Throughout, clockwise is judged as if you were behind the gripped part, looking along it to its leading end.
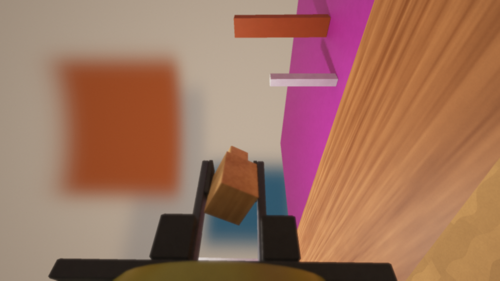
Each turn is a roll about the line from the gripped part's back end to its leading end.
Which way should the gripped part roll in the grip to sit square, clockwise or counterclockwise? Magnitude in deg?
counterclockwise, 26 degrees
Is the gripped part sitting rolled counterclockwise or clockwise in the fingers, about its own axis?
clockwise
